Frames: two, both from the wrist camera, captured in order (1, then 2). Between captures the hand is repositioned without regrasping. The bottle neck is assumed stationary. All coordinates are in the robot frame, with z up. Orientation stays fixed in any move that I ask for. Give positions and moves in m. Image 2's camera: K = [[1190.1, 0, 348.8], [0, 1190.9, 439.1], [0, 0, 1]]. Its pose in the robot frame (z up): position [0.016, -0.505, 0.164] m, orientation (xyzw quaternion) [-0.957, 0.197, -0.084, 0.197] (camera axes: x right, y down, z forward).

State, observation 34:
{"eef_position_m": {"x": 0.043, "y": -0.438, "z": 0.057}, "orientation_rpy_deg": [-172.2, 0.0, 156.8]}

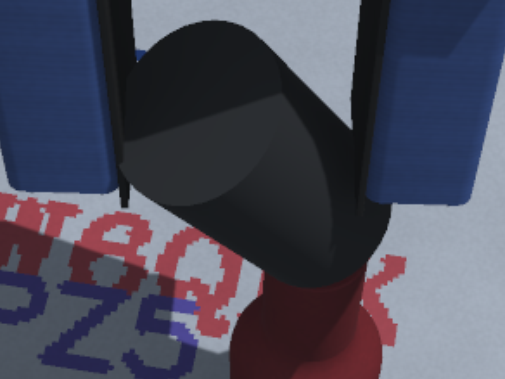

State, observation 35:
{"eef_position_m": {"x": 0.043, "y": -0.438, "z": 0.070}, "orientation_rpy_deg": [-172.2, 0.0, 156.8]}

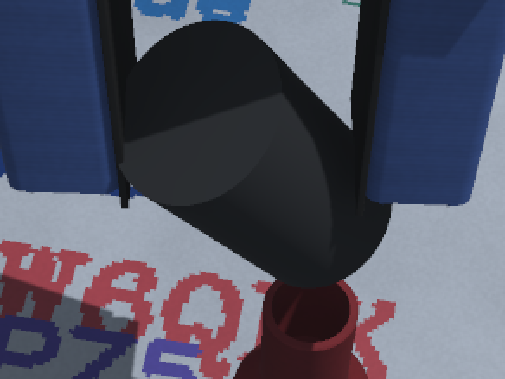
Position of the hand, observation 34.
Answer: {"x": 0.043, "y": -0.438, "z": 0.057}
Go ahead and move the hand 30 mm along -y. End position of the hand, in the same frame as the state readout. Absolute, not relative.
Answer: {"x": 0.043, "y": -0.468, "z": 0.070}
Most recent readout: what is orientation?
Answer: [-172.2, 0.0, 156.8]
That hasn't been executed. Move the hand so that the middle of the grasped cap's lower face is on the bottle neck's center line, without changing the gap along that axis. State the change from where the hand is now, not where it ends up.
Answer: {"x": -0.001, "y": -0.001, "z": 0.000}
